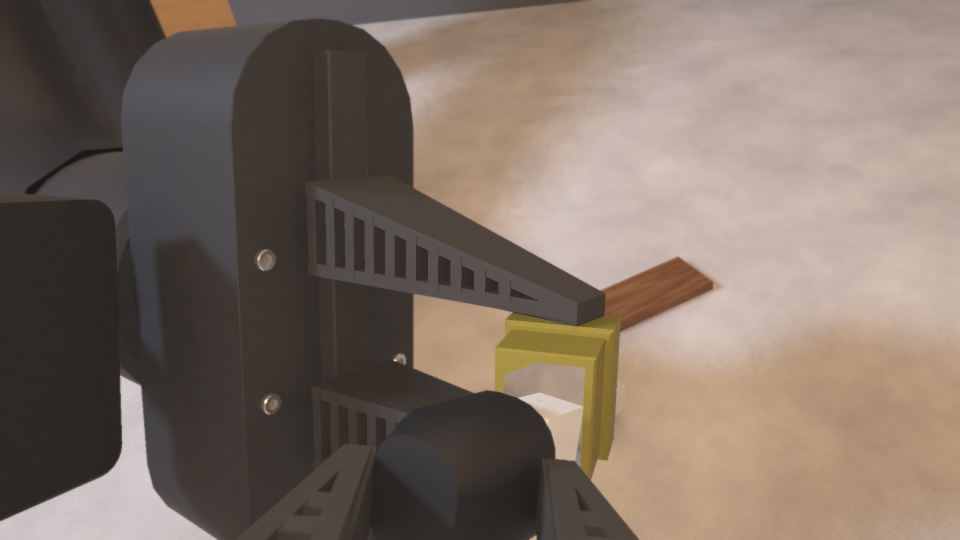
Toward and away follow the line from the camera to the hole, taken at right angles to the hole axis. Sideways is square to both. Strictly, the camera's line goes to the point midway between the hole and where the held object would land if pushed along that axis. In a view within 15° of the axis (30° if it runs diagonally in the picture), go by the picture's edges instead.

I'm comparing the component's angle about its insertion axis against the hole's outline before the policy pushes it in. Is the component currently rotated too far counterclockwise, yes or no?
No.
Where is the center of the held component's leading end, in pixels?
(539, 449)
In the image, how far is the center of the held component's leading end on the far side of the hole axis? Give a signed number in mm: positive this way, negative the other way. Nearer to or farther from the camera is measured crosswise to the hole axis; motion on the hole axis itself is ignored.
+2.0
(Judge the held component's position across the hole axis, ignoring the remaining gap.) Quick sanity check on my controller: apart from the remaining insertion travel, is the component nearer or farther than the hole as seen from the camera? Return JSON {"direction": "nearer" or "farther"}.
{"direction": "farther"}
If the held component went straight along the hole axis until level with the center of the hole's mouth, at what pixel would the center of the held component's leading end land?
(548, 431)
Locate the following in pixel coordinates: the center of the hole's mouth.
(542, 415)
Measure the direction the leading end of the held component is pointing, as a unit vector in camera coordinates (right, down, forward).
[0.59, -0.02, 0.81]
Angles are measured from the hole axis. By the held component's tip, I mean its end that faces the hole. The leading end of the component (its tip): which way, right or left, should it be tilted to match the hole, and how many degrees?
Left, 22°
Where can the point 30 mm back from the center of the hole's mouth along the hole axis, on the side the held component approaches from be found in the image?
(496, 500)
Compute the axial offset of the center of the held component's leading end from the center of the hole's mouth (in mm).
7.4
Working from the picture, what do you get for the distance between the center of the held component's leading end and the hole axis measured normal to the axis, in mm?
2.9
